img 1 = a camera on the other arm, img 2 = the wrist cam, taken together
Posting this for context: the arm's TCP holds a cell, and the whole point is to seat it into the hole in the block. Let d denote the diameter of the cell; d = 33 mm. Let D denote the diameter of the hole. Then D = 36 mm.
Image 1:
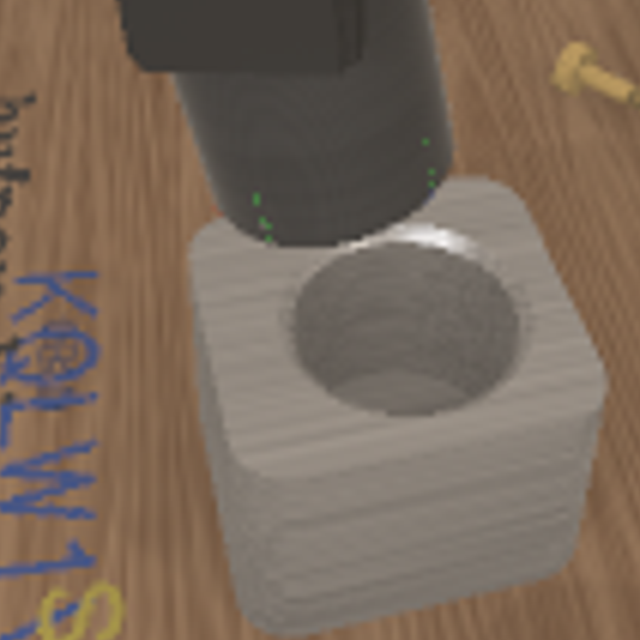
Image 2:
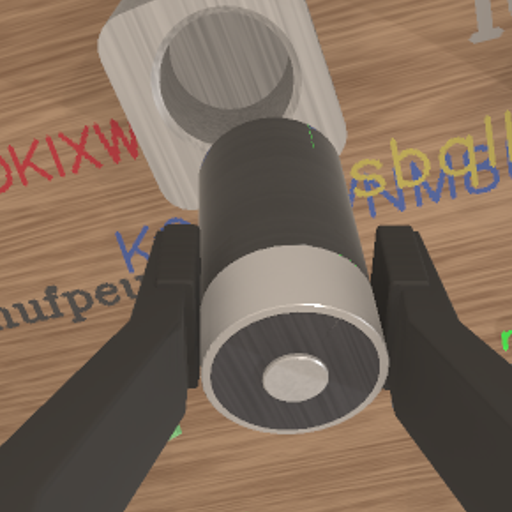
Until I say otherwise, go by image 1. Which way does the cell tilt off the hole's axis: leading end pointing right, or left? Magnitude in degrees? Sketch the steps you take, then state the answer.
Leading end at (332, 158)
10 mm back along its center line: (317, 102)
If it were straight, that would be at (333, 100)
The difference has a component of 15.5 px left
At about 7.79 px/mm, that's 15.5 / 7.79 = 2.0 mm
Its back end leans asin(2.0 / 10) = 12° that way, so its leading end points right
Answer: right, 12 degrees
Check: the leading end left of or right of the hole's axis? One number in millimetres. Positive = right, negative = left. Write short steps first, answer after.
Leading end at (332, 158), hole at (406, 313)
Gap along the axis ≈ 40.6 mm
Pushed straight in, it lands at (329, 361)
Its miss has a component of 75.4 px left
Scale that way ≈ 6.52 px/mm
Offset = 75.4 / 6.52 = 11.6 mm
Answer: -11.6
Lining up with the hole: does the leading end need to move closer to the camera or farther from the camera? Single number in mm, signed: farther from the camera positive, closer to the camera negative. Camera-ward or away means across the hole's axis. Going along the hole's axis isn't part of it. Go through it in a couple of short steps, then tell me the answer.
Image 1: leading end at (332, 158), hole at (406, 313)
Image 2: leading end at (270, 180), hole at (226, 83)
Let g be the gap along the axis, d the offset away from image 1's camera, and s the offset to the right in image 1
s ≈ -11.6 mm
In image 1 it looks 19.7 mm out along the axis: 0.68 g + 0.74 d + 0.03 s = 19.7
In image 2 it looks 12.0 mm across the axis (right is positive): -0.98 d - 0.18 s = 12.0
Solving: g = 40.5 mm, d = -10.1 mm
Answer: +10.1
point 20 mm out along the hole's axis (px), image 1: (412, 221)
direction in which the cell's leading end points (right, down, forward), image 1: [0.14, 0.76, 0.63]
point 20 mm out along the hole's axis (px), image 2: (224, 107)
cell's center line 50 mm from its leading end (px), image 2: (289, 331)
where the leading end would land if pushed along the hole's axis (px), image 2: (267, 123)
